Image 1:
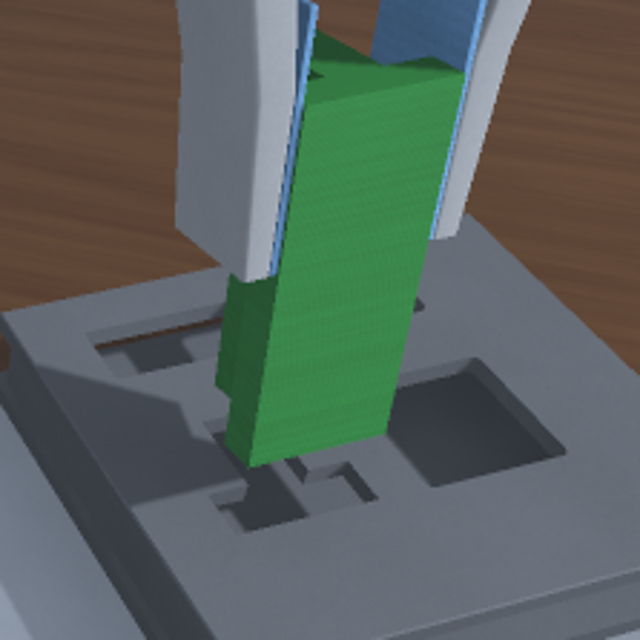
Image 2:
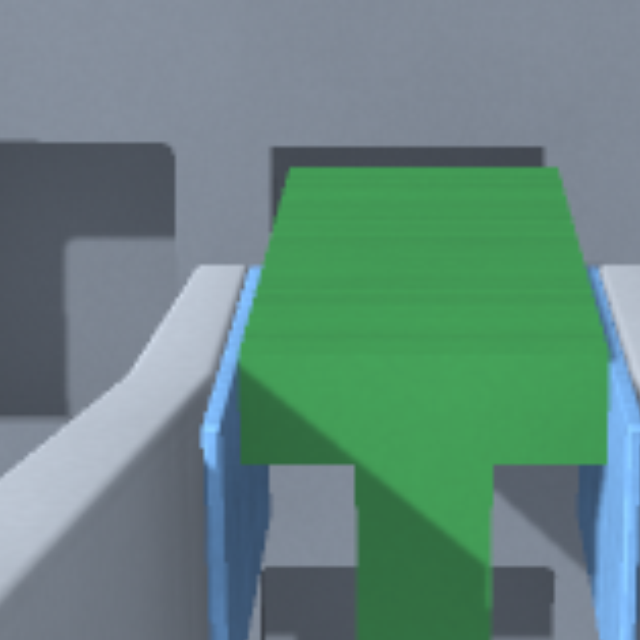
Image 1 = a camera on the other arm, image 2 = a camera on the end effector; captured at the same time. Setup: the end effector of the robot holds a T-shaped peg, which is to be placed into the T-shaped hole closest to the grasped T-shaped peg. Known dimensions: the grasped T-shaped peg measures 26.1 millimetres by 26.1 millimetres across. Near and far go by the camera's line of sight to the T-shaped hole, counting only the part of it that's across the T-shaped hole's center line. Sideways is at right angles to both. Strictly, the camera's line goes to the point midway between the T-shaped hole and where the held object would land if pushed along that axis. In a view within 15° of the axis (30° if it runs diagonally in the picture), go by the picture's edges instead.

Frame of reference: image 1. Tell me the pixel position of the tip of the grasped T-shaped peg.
[276, 413]
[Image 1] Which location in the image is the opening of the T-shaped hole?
[268, 464]
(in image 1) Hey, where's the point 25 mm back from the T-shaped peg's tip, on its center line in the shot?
[298, 281]
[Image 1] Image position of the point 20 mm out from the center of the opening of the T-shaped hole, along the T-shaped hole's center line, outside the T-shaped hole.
[296, 377]
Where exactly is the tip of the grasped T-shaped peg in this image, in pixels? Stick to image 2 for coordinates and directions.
[423, 295]
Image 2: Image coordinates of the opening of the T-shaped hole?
[407, 283]
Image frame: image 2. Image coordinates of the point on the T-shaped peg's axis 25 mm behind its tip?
[423, 374]
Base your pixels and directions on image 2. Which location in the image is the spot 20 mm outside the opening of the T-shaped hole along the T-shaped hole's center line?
[403, 305]
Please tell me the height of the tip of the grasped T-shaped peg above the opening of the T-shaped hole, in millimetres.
12.6
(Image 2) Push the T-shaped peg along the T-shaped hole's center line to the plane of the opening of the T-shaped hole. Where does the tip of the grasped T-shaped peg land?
[425, 282]
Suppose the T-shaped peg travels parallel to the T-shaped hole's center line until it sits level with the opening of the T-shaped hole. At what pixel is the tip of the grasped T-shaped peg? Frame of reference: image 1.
[259, 467]
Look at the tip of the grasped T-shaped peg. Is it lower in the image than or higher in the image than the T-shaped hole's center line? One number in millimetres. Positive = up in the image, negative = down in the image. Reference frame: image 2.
0.1
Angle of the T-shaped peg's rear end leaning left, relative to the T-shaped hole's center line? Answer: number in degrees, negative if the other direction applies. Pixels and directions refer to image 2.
-0.6
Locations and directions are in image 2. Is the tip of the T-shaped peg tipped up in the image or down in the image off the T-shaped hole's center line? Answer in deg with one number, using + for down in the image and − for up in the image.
-9.9
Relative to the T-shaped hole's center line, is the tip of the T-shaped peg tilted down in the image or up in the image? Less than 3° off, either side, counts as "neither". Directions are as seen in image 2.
Up
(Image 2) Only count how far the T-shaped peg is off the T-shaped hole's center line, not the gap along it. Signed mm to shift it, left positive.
1.8 mm
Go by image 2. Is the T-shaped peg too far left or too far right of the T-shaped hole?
right
